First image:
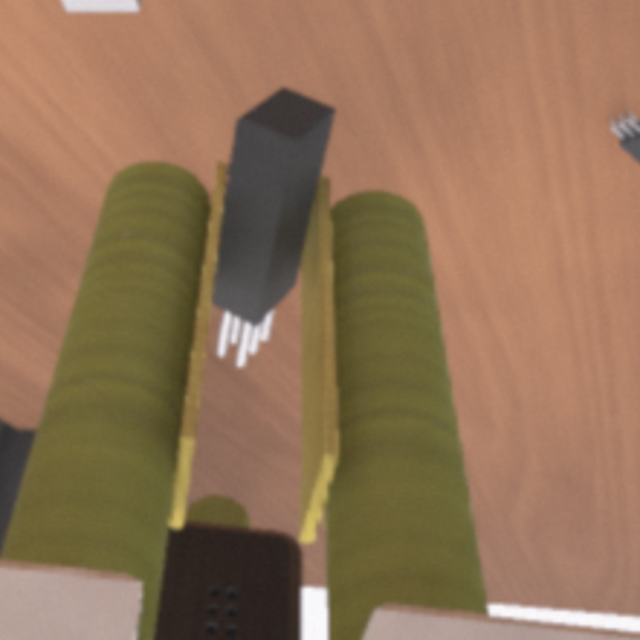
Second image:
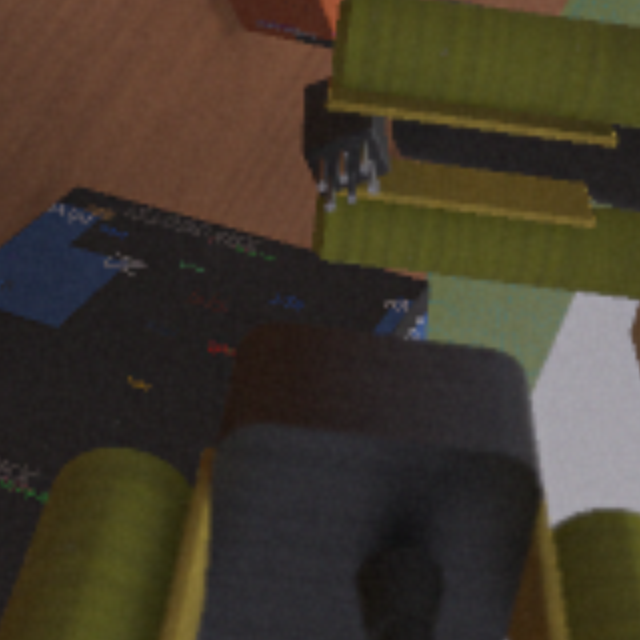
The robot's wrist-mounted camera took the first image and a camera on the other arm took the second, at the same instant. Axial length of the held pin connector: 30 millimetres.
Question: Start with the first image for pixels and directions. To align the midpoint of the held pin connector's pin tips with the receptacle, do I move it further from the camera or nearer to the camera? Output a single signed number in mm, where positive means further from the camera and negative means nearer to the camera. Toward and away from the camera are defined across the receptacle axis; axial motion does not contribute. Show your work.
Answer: The first image: leading end at (242, 344), receptacle at (222, 611)
The second image: leading end at (347, 188), receptacle at (401, 454)
Let g be the gap along the axis, d the offset away from the first image's camera, and s the offset to the right in the first image
s ≈ -3.8 mm
In the first image it looks 26.6 mm out along the axis: 0.47 g + 0.88 d + 0.03 s = 26.6
In the second image it looks 29.2 mm out along the axis: 0.58 g + 0.03 d - 0.81 s = 29.2
Solving: g = 44.7 mm, d = 6.5 mm
=> -6.5

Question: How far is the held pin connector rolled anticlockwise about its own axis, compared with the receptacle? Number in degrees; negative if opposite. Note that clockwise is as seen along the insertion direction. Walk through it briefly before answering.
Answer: Across its leading end, its midline runs from (230, 338) to (254, 351)
Matched to the receptacle, that would run from (228, 342) to (256, 346)
So it's rolled about 29° clockwise
=> -29

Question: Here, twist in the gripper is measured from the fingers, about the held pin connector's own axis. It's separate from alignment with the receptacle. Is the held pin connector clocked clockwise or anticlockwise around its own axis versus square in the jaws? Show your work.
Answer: Across its leading end, its midline runs from (230, 338) to (254, 351)
Square in the fingers, that would run from (228, 342) to (256, 346)
So it's rolled about 29° clockwise
=> Clockwise

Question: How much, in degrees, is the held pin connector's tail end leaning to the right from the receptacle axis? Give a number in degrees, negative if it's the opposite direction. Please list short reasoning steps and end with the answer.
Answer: Leading end at (242, 344)
30 mm back along its center line: (287, 114)
If it were straight, that would be at (282, 122)
The difference has a component of 3.5 px to the right
At about 10.7 px/mm, that's 3.5 / 10.7 = 0.3 mm
Its tail end leans asin(0.3 / 30) = 1° that way, so its leading end points to the left
=> 1

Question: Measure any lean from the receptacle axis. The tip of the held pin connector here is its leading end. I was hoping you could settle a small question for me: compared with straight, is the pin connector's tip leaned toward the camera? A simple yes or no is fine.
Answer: Yes

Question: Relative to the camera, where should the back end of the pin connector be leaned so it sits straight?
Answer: Toward the camera
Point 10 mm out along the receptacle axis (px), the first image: (230, 571)
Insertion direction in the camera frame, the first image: [-0.13, 0.80, 0.59]
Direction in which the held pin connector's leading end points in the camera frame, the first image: [-0.15, 0.82, 0.55]
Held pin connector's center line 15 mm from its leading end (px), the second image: (345, 138)
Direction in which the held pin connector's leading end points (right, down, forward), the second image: [0.01, 0.59, -0.81]
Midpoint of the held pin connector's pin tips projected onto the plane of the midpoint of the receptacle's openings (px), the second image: (325, 413)
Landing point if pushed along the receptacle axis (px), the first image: (204, 562)
